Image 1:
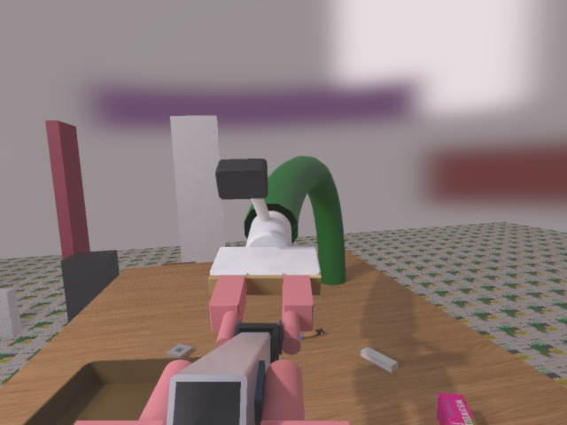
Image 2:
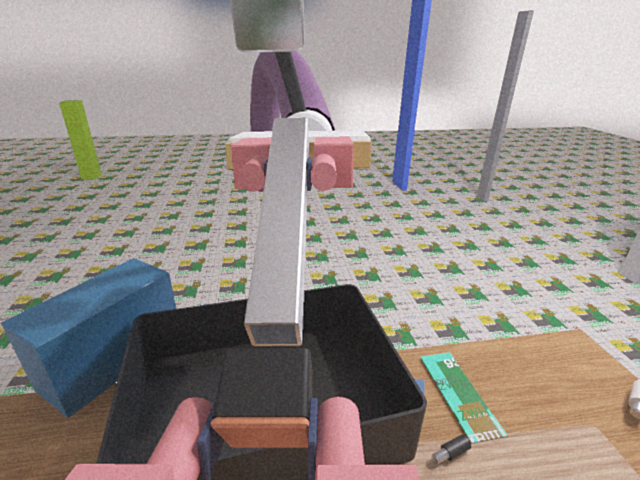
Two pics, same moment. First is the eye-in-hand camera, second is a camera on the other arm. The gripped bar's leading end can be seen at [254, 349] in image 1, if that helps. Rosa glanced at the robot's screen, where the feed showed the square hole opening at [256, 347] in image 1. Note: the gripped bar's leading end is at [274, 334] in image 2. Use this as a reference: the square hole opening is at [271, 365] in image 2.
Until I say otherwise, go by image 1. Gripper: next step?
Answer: It's lined up and straight, so push it straight in.
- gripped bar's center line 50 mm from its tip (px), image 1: [245, 362]
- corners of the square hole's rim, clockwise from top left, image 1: [241, 330], [272, 330], [271, 364], [240, 364]
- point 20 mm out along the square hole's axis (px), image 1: [253, 351]
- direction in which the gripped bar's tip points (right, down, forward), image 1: [0.01, 0.27, 0.96]
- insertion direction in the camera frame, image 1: [0.01, 0.27, 0.96]
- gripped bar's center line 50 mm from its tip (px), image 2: [282, 235]
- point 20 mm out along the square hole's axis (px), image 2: [276, 315]
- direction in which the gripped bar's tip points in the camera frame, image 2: [0.00, 0.77, -0.64]
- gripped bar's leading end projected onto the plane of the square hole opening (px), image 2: [271, 364]
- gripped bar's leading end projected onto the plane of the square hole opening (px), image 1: [256, 346]
